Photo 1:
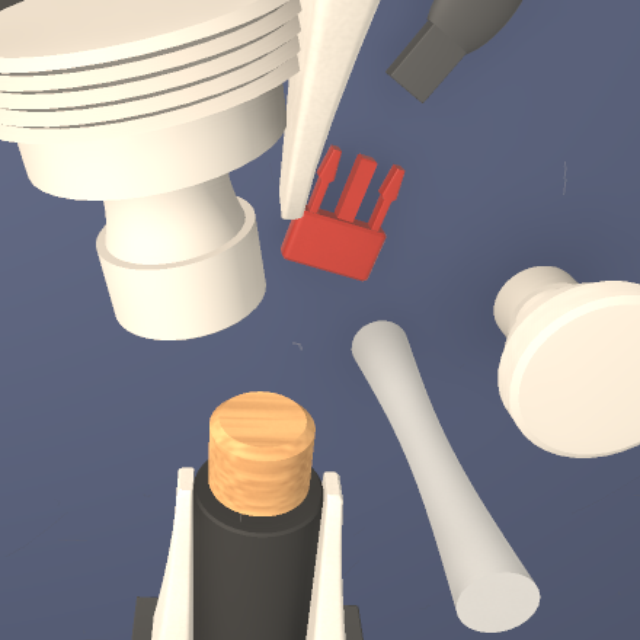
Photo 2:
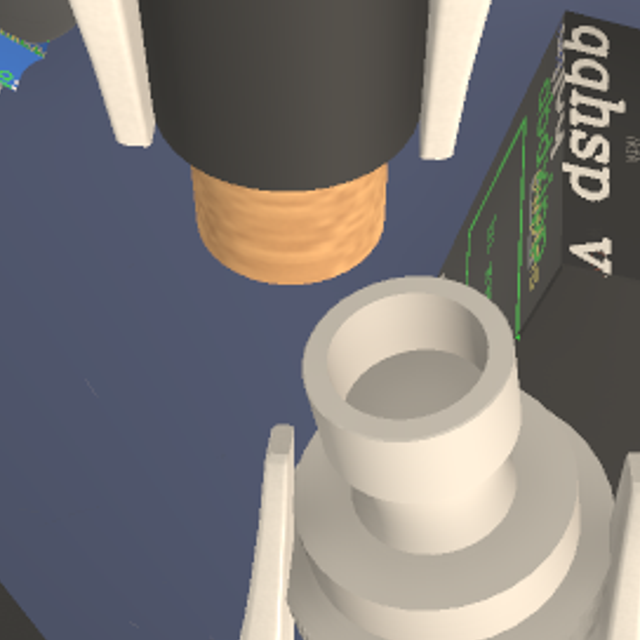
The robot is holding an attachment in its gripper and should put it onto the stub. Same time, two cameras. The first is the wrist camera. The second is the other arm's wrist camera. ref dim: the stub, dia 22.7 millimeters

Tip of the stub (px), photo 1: [262, 418]
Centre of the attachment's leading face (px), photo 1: [189, 296]
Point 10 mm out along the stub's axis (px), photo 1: [264, 380]
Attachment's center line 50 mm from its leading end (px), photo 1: [133, 40]
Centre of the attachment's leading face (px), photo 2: [407, 353]
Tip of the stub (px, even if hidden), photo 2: [291, 225]
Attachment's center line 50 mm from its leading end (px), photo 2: [444, 538]
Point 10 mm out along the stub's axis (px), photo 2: [292, 279]
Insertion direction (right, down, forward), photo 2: [0.05, -0.60, -0.80]
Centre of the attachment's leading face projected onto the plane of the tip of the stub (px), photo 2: [418, 214]
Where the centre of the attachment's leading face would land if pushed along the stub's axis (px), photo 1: [190, 407]
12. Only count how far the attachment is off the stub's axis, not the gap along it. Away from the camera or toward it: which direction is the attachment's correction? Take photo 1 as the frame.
Toward the camera.
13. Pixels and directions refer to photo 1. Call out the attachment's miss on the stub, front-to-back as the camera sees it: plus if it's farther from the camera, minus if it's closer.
+2.8 mm
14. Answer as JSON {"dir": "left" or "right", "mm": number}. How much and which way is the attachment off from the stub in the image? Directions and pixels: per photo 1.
{"dir": "left", "mm": 15.7}
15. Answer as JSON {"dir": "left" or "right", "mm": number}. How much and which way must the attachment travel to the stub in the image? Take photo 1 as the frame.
{"dir": "right", "mm": 15.7}
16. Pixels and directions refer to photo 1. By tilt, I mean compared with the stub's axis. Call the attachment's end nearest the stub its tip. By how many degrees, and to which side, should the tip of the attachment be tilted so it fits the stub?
10° to the left
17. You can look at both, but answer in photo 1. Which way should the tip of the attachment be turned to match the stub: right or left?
Left
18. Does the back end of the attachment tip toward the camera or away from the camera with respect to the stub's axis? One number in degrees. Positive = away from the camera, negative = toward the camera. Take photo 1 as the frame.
-2
